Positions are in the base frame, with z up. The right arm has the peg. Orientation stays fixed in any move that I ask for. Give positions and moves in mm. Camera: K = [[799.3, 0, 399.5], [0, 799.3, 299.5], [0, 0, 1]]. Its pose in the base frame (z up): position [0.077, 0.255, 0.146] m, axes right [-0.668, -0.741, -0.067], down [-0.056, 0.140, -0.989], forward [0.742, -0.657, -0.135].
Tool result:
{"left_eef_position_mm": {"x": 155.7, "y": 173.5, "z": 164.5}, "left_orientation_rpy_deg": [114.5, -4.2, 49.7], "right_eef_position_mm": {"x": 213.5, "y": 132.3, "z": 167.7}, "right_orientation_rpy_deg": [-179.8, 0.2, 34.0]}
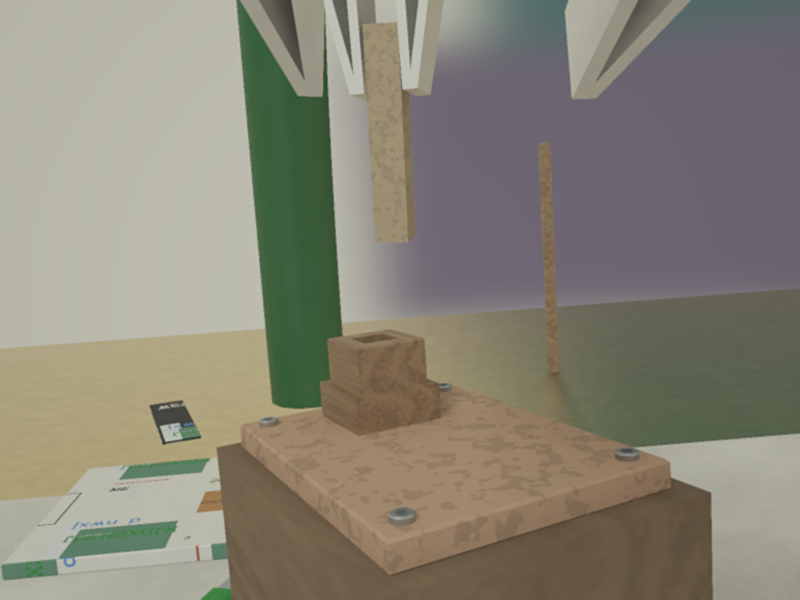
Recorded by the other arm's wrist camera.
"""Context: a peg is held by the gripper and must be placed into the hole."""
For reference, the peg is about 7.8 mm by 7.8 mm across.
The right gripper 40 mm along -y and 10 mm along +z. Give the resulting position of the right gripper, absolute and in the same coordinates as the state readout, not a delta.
{"x": 213.5, "y": 92.3, "z": 177.7}
